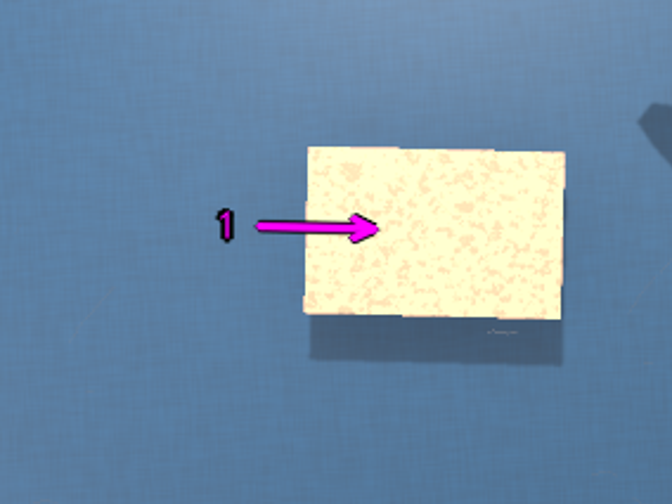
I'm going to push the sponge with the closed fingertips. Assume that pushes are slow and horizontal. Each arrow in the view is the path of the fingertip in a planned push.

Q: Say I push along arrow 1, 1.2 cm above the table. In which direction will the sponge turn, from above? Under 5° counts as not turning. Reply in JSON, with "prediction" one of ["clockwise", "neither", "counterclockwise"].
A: {"prediction": "neither"}

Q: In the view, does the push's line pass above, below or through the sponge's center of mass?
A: Through it

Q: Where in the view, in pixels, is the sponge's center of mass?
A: (435, 230)

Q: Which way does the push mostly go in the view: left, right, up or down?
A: right

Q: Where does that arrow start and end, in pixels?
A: From (260, 226) to (372, 228)
